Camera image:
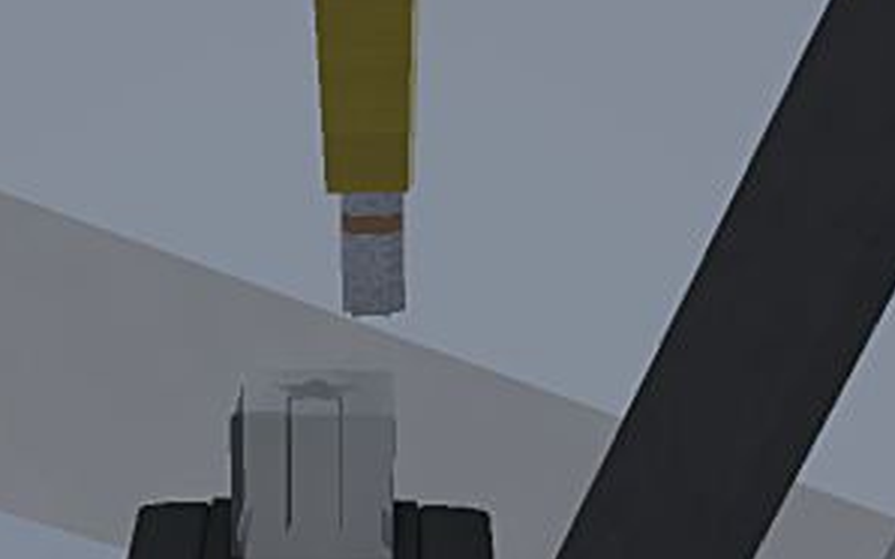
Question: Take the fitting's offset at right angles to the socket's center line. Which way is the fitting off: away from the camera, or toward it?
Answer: away
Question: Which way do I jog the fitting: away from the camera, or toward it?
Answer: toward
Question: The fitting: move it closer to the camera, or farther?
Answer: Closer
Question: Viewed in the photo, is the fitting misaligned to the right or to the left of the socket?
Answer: Right
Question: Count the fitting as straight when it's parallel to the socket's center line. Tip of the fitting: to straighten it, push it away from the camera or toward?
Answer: Away
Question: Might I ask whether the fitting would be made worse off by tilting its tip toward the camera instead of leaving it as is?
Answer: Yes
